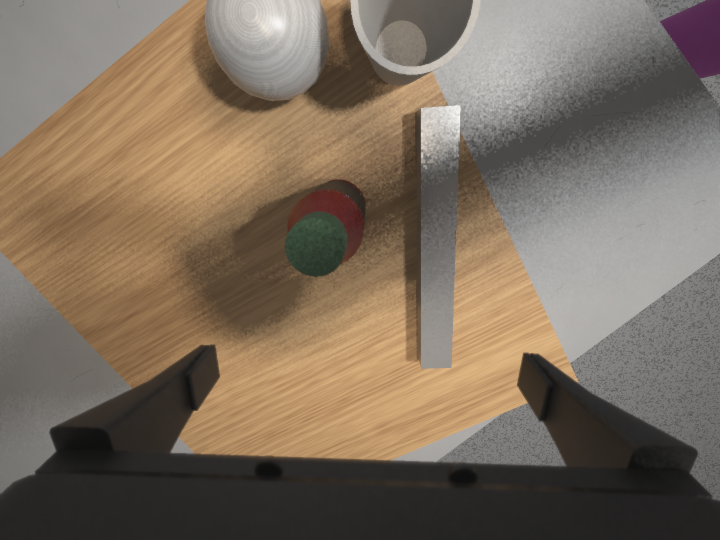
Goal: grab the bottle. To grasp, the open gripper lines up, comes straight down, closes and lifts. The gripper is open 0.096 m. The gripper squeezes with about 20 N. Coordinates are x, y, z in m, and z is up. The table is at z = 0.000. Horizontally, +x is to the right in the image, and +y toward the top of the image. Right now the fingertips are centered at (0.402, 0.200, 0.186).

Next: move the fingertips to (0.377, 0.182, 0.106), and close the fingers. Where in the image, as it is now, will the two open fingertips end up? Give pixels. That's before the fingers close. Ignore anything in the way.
(238, 304) and (409, 308)

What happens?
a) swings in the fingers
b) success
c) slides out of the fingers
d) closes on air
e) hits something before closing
d

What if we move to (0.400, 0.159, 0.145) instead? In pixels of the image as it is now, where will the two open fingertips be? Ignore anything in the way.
(262, 383) and (465, 389)

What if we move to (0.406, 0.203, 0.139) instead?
(269, 295) and (484, 299)
